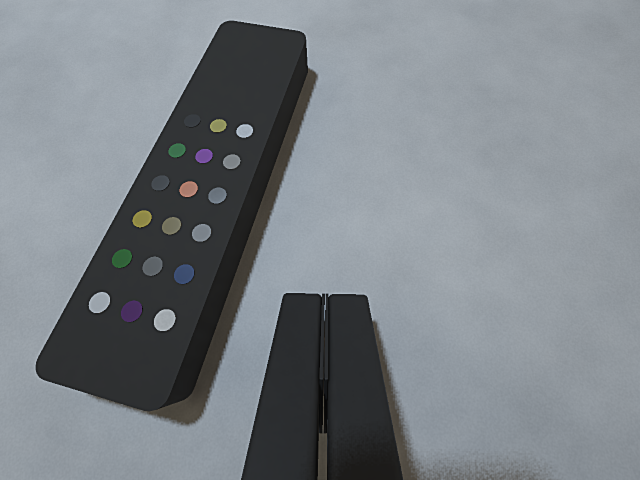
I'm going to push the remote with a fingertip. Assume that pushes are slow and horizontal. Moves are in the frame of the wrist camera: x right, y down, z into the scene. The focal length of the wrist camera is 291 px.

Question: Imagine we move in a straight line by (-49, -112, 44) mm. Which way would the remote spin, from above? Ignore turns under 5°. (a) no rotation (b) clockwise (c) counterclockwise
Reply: c

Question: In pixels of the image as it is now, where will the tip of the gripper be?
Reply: (226, 72)

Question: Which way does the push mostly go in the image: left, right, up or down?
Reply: up

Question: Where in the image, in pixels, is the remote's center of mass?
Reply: (208, 176)

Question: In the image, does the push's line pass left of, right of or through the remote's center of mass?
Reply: Right of it
